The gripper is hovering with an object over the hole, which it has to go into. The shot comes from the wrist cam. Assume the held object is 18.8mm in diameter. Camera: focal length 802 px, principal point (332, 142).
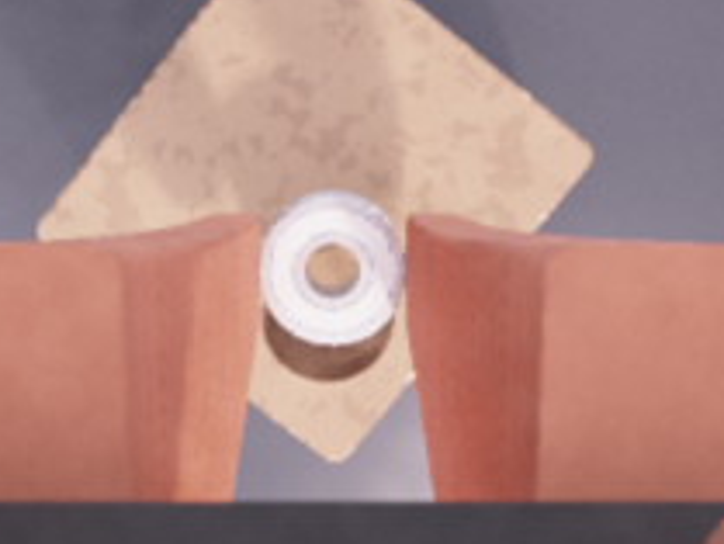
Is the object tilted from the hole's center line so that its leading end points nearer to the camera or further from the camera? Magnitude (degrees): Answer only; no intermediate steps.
2.9° further
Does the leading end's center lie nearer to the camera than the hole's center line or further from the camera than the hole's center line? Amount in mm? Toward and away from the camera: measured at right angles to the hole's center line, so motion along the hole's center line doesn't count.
10.4 mm nearer
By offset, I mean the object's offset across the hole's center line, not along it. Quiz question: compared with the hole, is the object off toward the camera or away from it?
Toward it
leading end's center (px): (332, 260)
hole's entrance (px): (327, 318)
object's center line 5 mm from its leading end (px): (332, 267)
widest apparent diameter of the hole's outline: 134 px
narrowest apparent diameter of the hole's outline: 129 px
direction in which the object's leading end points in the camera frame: [0.00, -0.05, 1.00]
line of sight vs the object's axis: 11.1°
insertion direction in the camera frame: [0.00, -0.10, 1.00]
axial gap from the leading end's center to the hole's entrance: 7.3 mm
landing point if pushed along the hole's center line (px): (332, 247)
